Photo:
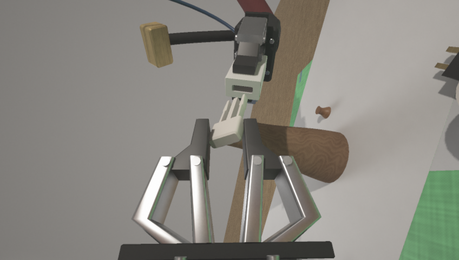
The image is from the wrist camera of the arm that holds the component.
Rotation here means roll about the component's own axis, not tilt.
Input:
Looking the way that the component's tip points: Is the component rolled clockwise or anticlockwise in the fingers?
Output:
Anticlockwise
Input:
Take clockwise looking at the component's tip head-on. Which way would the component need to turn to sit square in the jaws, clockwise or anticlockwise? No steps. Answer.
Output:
Anticlockwise
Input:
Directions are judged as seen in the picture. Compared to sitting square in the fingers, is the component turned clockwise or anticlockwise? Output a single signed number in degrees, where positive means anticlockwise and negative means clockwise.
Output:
30
